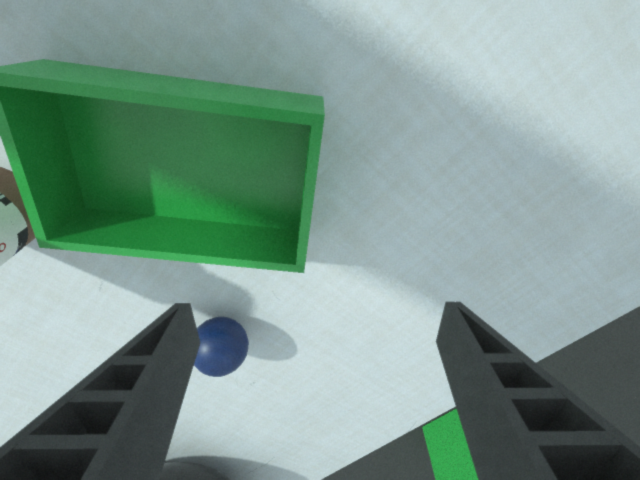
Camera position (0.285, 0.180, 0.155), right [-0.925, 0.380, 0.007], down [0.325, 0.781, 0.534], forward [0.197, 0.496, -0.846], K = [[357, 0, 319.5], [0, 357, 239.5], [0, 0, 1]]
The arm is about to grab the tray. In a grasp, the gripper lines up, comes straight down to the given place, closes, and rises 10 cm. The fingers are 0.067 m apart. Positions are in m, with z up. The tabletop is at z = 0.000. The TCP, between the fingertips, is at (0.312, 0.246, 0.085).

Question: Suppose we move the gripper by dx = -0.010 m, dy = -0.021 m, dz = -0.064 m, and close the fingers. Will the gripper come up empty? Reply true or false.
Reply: false

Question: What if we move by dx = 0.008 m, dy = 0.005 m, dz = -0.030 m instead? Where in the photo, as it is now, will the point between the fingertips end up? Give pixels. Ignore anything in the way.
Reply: (302, 278)

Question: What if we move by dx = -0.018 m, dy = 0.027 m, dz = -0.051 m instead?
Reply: (382, 265)

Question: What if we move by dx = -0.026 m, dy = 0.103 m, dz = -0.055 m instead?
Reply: (436, 362)

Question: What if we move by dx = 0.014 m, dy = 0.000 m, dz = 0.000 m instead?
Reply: (271, 337)
